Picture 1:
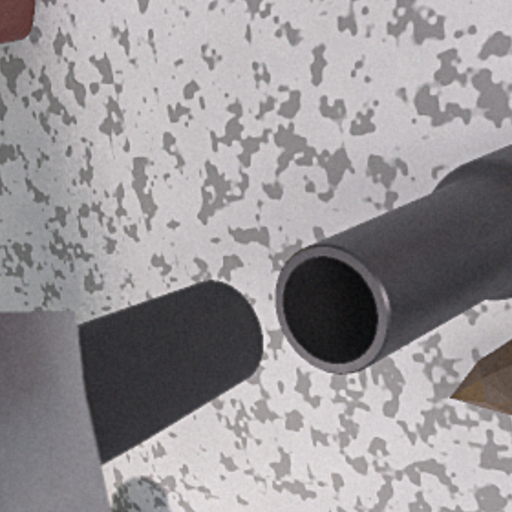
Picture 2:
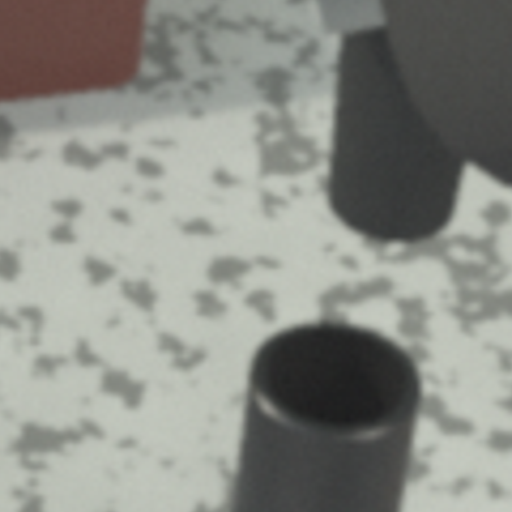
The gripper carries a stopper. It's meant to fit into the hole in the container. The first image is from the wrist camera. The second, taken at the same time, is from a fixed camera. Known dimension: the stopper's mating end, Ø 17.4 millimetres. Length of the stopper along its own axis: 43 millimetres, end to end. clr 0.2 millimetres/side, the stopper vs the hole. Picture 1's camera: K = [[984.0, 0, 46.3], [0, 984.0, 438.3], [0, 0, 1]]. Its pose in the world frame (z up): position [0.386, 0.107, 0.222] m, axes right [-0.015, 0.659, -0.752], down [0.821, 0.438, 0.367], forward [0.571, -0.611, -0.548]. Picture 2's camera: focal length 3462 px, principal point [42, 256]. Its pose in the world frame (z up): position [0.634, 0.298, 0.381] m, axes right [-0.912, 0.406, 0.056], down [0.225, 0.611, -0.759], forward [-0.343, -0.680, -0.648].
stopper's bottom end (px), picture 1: [220, 332]
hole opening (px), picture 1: [328, 311]
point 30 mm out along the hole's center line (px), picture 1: [202, 373]
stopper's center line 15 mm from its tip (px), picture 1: [146, 367]
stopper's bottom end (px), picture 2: [390, 201]
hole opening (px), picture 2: [336, 376]
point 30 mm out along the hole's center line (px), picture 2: [364, 188]
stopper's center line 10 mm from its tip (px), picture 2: [401, 136]
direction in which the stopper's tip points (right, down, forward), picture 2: [-0.06, 0.76, 0.65]
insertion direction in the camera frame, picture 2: [-0.06, 0.76, 0.65]
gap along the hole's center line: 25.8 mm
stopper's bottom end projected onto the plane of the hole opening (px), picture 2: [365, 362]
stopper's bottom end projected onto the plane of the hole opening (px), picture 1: [328, 281]

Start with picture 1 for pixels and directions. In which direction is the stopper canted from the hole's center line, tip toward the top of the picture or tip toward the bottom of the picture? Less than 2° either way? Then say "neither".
neither

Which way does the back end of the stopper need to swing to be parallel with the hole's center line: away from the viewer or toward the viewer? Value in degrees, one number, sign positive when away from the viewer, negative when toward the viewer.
0.0

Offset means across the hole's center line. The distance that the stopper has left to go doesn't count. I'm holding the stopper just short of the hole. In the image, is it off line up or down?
up

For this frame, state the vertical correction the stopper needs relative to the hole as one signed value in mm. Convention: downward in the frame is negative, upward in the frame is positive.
-4.2 mm

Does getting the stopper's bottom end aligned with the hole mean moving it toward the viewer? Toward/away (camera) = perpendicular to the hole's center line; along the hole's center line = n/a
no

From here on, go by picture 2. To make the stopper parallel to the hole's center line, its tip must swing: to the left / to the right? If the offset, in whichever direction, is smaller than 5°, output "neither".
neither

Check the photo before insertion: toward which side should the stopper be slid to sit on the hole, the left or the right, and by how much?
The left, 3.3 mm

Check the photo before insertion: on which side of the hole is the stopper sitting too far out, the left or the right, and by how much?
The right, 3.3 mm
